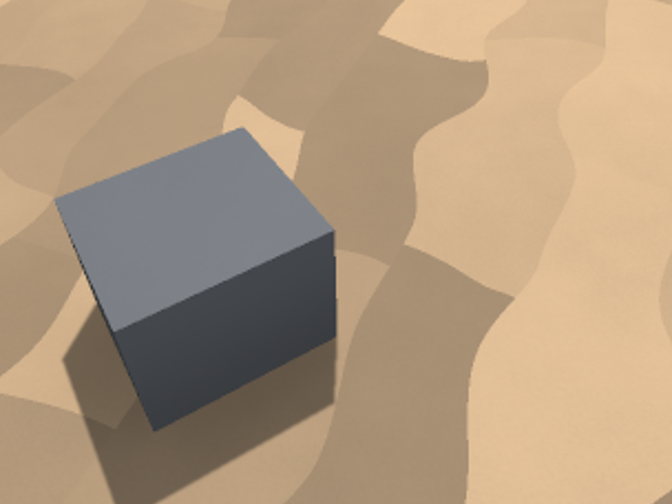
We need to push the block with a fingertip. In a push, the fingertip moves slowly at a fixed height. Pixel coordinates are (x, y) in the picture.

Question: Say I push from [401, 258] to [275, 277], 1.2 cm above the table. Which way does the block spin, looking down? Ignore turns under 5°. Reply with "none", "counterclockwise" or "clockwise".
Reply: none
